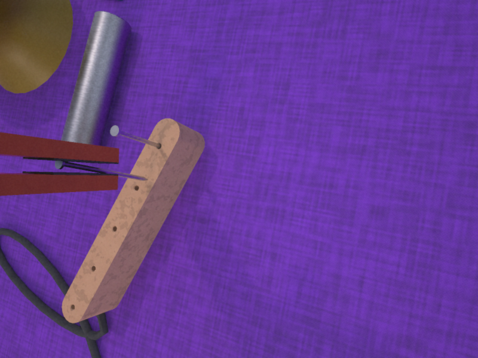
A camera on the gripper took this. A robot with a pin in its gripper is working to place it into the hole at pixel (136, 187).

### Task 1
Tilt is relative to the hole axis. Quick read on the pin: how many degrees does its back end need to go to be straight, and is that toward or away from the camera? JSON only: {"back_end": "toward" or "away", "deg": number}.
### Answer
{"back_end": "toward", "deg": 6.3}

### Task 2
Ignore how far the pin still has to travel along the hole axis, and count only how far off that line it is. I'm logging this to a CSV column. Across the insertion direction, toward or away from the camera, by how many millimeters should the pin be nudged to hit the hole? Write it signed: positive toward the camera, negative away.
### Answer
-7

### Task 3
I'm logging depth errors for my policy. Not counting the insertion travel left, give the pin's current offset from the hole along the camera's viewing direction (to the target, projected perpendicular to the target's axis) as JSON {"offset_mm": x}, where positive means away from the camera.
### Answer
{"offset_mm": -7}

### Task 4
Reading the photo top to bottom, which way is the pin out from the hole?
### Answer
Toward the top
